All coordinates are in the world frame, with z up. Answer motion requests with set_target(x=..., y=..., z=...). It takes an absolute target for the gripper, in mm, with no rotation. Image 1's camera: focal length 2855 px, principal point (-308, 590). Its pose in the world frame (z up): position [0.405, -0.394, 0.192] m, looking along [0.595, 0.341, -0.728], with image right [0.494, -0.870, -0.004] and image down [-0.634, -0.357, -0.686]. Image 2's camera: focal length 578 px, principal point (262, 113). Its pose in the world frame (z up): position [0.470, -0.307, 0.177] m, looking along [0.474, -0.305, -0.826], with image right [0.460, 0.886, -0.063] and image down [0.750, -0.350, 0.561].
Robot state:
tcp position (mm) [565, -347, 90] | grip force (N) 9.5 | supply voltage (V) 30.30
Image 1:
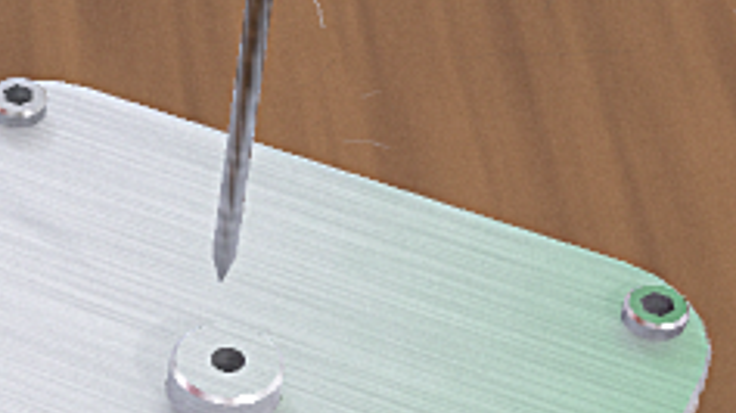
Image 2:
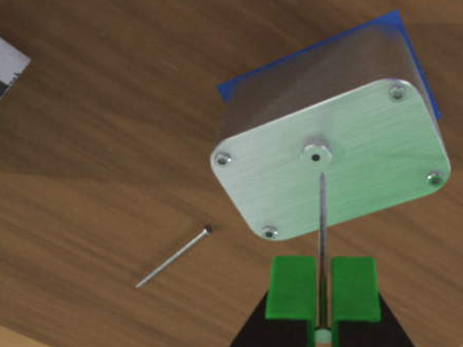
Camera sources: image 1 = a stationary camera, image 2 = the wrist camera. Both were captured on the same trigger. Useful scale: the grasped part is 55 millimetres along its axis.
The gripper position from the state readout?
[565, -347, 90]

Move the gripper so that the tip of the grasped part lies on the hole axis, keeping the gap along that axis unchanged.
set_target(x=564, y=-349, z=90)
